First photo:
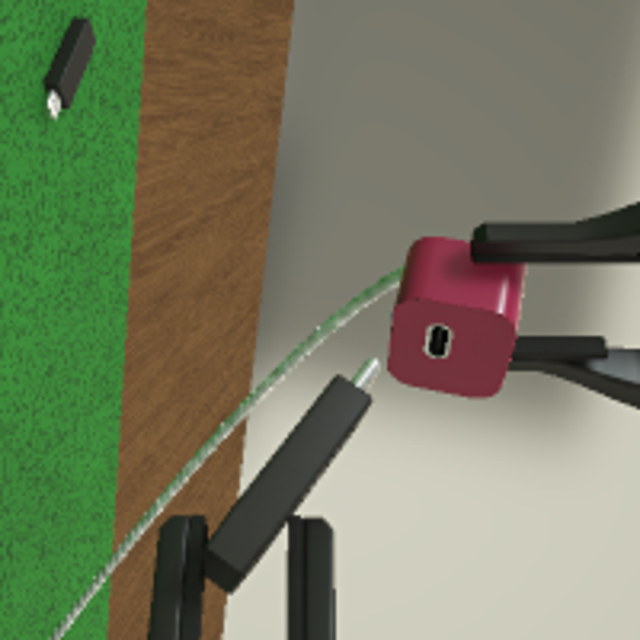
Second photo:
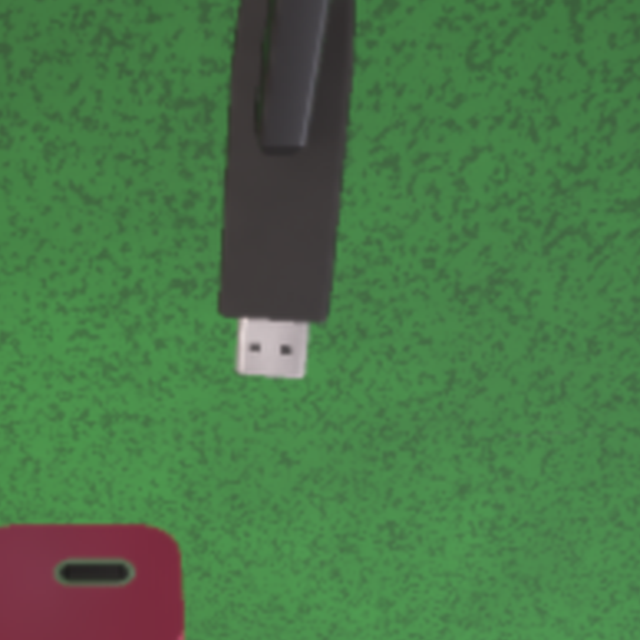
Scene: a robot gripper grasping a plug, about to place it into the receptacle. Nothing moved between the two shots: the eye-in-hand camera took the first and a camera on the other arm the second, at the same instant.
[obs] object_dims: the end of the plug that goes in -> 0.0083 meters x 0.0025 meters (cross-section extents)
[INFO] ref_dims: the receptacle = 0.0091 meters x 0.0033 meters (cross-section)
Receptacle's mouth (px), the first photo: [438, 341]
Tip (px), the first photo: [369, 371]
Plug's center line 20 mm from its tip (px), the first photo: [299, 464]
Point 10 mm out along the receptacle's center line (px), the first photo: [429, 384]
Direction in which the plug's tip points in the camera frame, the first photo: [0.56, -0.67, 0.50]
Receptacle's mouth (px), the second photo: [94, 572]
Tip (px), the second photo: [269, 373]
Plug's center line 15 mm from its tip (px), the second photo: [279, 244]
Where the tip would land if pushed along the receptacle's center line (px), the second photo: [251, 524]
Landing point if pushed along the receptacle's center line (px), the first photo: [399, 256]
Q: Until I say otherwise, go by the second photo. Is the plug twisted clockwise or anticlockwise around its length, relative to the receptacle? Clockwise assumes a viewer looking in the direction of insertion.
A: Clockwise
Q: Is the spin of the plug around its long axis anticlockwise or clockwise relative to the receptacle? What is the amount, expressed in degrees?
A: 14° clockwise
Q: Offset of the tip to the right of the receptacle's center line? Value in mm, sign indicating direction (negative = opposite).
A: 20.6
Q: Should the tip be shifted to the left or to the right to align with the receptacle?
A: Left
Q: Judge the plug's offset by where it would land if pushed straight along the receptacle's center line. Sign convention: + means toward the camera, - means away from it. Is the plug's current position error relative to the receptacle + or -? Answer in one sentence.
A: The error is -.
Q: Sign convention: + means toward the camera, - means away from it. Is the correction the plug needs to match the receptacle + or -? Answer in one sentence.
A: The correction is +.
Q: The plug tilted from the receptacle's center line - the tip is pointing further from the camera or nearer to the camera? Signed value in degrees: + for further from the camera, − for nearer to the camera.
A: -19
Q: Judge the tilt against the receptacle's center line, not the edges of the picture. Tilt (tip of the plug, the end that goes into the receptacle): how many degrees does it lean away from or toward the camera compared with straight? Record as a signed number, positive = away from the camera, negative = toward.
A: -19°
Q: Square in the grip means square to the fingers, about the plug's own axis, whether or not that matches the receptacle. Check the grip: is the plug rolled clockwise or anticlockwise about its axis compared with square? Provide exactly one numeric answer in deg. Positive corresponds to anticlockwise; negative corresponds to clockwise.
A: -13
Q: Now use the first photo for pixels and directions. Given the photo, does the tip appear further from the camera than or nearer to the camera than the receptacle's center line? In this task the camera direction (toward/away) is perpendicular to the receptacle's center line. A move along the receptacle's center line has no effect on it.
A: Nearer
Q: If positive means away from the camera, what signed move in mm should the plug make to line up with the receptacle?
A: +20.8 mm
